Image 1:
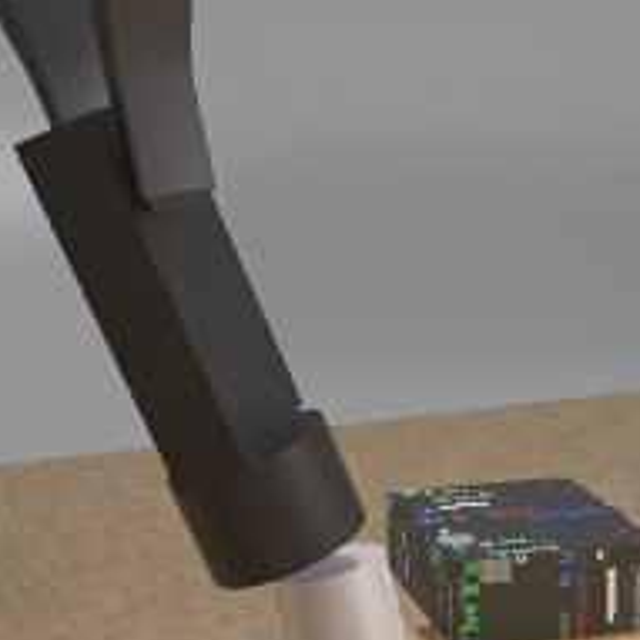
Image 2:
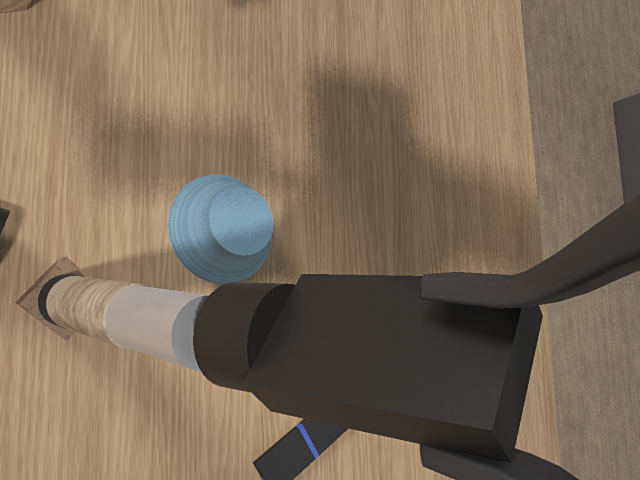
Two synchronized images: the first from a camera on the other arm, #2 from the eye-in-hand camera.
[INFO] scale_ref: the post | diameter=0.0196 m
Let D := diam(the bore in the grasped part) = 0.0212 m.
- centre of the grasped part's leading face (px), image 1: (290, 547)
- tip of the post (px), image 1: (326, 563)
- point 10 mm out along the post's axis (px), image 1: (312, 505)
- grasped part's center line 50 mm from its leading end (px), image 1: (161, 263)
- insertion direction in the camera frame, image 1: [0.22, 0.96, 0.18]
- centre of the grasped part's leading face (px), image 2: (233, 334)
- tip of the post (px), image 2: (205, 333)
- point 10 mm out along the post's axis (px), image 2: (226, 338)
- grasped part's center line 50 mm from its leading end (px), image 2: (403, 353)
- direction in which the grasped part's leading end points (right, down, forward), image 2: [-0.80, 0.02, 0.60]
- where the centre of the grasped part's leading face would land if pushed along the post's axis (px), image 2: (223, 331)
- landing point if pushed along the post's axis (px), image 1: (296, 573)

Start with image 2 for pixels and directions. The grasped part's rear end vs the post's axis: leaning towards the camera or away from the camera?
away

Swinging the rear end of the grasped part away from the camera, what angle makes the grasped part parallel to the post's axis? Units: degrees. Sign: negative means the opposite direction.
-10

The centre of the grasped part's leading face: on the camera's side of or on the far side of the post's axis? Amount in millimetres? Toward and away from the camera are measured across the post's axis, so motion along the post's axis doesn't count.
far side, 5.3 mm

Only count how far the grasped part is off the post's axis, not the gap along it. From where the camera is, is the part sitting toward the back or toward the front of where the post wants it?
back

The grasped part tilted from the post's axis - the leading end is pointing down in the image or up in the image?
down

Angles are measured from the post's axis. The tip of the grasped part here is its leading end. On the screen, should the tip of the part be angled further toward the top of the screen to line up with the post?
Yes

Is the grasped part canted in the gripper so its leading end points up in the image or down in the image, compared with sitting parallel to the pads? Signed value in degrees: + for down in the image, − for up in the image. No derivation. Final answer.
1
